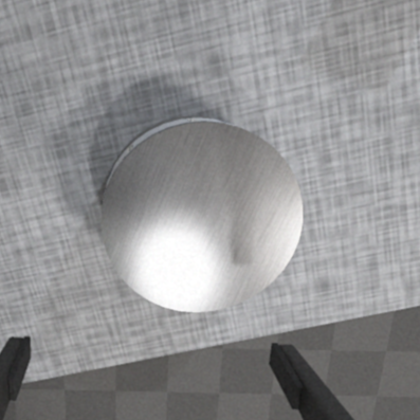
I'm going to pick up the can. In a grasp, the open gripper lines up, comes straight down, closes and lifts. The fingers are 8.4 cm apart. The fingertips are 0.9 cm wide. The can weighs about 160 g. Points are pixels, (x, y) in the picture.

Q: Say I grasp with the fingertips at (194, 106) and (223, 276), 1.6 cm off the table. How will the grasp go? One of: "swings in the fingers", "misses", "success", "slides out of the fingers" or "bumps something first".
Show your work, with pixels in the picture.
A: Way in: a finger hits the can at (242, 298).
Answer: bumps something first
